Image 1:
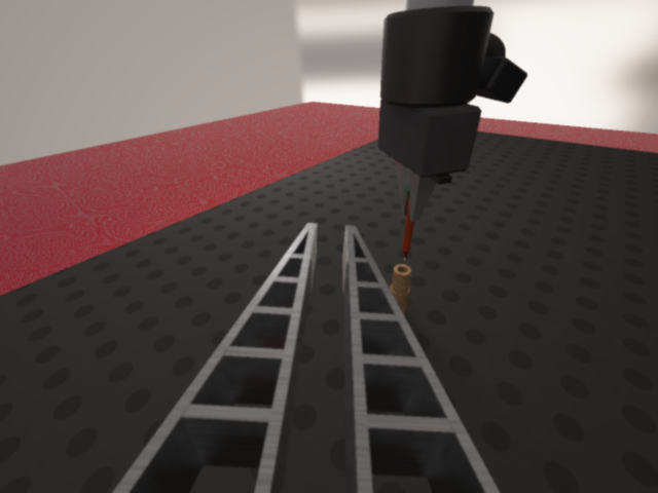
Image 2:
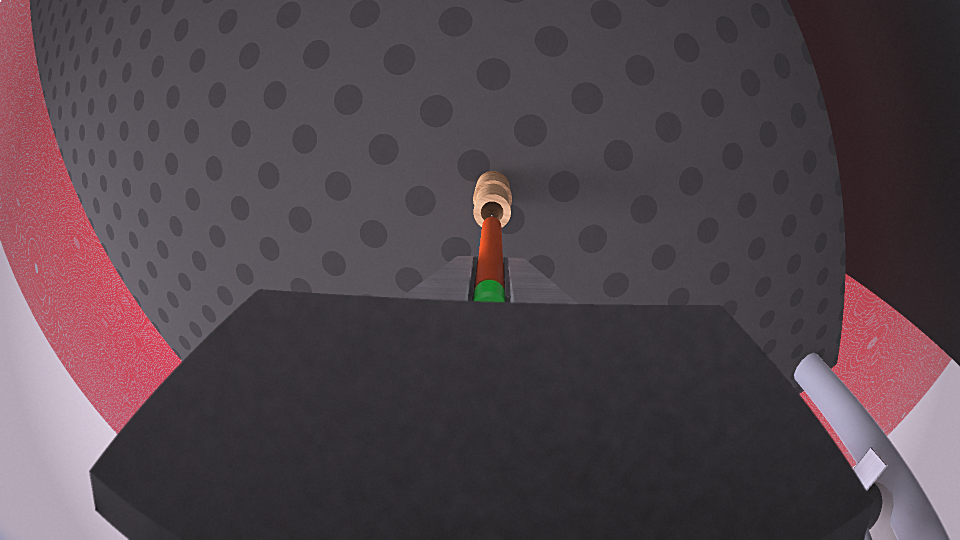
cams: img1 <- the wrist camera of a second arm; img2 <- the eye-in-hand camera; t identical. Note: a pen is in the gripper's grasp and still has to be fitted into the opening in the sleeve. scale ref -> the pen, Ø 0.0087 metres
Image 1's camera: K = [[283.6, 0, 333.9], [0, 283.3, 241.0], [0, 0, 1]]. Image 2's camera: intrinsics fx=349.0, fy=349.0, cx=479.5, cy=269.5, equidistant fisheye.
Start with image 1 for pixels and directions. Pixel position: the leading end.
(405, 260)
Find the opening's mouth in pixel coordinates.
(402, 269)
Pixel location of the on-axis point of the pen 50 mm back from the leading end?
(409, 223)
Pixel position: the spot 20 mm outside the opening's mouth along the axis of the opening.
(404, 256)
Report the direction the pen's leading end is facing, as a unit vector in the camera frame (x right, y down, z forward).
[0.04, 0.83, 0.56]
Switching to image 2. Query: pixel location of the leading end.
(492, 216)
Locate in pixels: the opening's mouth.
(492, 212)
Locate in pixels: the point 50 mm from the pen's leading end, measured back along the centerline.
(490, 254)
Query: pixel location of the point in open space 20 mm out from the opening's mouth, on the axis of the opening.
(491, 223)
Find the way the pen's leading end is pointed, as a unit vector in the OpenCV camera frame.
[0.04, -0.42, 0.91]
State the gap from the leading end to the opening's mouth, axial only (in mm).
13 mm
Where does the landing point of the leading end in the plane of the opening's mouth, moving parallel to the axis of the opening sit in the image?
(492, 209)
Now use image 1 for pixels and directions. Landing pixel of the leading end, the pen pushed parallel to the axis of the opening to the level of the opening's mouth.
(403, 269)
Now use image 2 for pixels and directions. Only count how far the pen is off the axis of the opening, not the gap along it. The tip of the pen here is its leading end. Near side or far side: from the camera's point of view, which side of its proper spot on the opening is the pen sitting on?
Near side
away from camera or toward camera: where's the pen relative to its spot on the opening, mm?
toward camera, 2 mm
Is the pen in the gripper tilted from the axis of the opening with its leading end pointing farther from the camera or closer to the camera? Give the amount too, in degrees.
0 degrees
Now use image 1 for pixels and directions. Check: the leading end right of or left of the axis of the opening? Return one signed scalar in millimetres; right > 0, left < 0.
+1
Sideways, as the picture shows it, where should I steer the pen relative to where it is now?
Further left
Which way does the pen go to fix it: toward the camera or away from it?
Toward the camera, 1 mm.
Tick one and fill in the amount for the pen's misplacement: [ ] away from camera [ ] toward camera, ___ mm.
Away from camera, 1 mm
